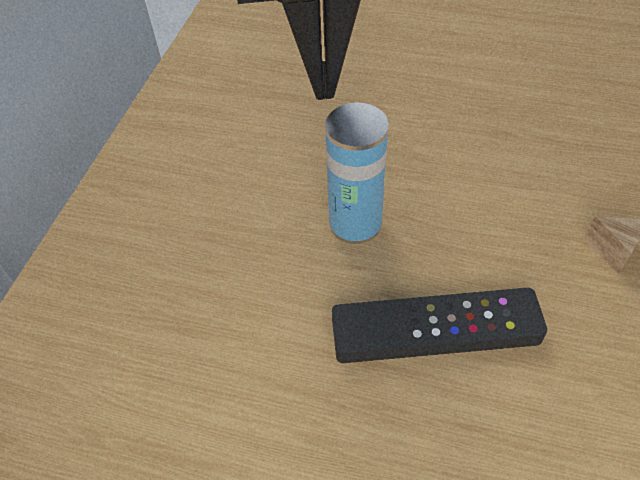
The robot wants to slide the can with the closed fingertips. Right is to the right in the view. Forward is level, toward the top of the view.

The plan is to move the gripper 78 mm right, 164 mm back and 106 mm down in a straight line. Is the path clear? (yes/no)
no
